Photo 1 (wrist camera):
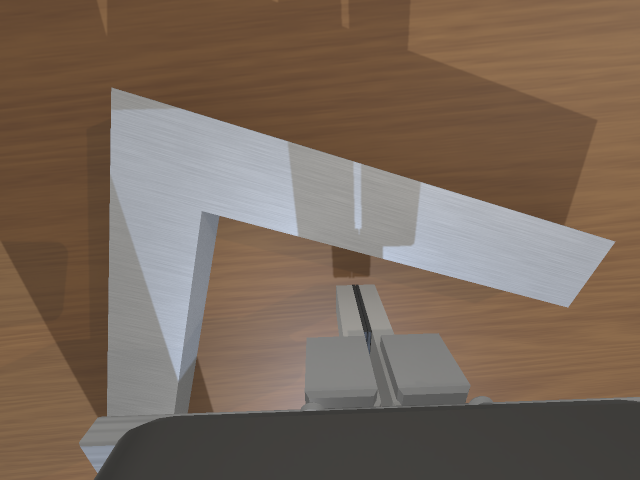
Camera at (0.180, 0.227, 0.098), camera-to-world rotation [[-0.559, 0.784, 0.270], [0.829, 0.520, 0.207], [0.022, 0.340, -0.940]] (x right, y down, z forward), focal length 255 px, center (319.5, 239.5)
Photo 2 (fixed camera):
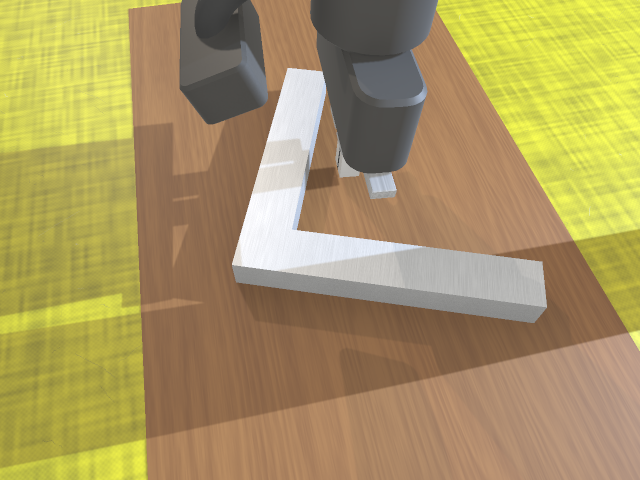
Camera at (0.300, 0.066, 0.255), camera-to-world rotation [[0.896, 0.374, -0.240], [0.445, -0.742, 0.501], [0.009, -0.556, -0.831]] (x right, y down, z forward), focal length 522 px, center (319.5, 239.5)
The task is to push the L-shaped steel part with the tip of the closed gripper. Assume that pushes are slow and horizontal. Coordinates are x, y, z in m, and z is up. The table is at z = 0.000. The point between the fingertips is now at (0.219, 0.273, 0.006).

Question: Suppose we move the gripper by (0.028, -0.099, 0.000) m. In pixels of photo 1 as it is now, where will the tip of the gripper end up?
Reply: (94, 224)

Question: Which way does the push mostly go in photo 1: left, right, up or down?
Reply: left

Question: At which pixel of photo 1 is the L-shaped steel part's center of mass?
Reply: (264, 278)

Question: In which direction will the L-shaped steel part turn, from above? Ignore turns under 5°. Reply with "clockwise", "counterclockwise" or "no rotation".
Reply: no rotation
